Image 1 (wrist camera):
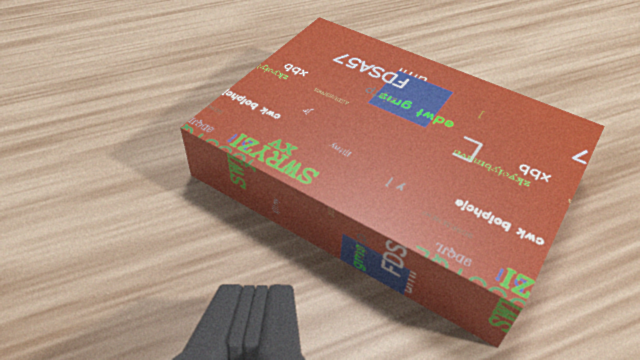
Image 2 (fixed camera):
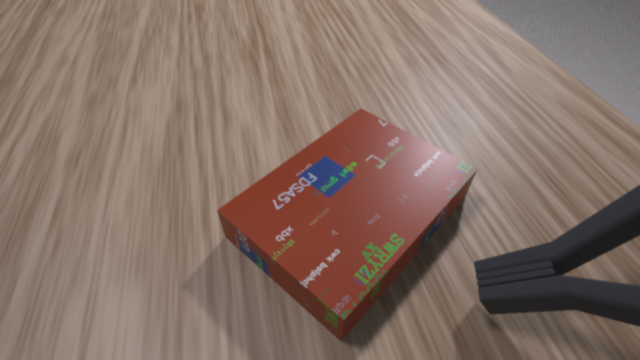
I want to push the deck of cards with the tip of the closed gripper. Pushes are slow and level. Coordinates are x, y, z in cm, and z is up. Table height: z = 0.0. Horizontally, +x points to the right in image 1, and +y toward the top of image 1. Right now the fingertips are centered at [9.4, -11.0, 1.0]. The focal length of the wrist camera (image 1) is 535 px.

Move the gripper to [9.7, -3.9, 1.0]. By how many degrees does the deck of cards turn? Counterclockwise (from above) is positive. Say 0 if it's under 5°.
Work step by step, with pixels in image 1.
The push goes from [256, 310] to [286, 91].
In image 1, it goes mostly up.
The center of mass is at [391, 151]. Projected to the push's height, it's at [392, 147].
The push's line passes left of the center of mass.
Pushing up, left of the center of mass, turns it clockwise.
Answer: -38

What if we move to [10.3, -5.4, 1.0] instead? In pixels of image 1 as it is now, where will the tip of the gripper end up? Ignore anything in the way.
[304, 125]

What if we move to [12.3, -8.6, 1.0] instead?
[389, 217]

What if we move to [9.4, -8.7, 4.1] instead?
[255, 122]
